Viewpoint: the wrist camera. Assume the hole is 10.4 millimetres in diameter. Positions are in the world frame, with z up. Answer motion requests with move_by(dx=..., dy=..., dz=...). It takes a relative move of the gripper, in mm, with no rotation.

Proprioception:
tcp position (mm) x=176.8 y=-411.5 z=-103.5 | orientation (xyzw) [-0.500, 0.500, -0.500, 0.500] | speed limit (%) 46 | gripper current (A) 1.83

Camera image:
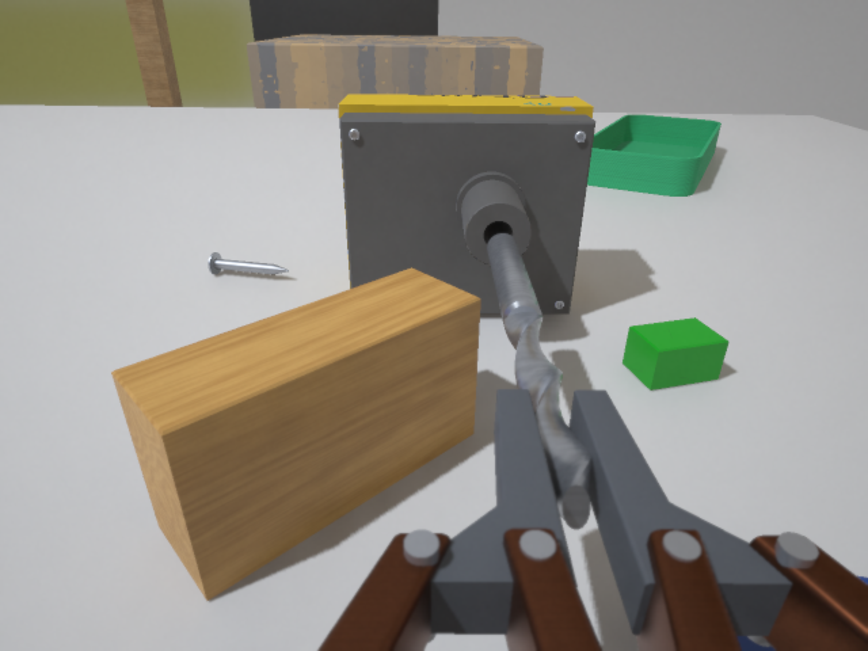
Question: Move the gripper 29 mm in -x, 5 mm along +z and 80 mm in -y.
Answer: move_by(dx=-29.0, dy=-80.0, dz=5.0)
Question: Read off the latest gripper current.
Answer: 1.83 A
